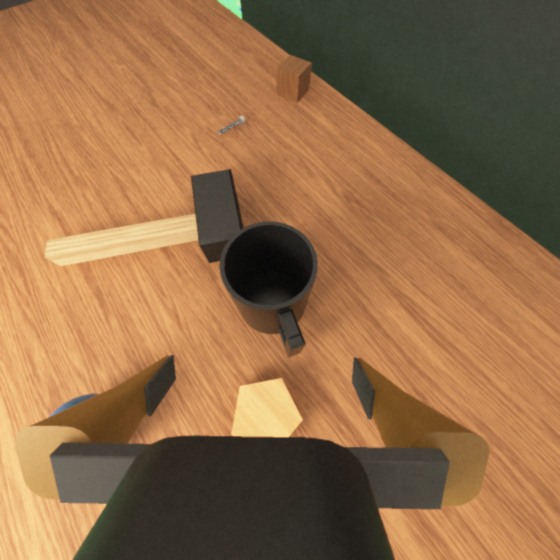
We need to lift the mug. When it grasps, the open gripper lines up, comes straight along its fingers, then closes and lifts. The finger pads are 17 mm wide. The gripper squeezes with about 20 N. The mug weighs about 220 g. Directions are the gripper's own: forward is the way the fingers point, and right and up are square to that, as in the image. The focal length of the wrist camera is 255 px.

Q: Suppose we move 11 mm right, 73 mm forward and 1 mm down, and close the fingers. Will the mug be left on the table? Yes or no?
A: No
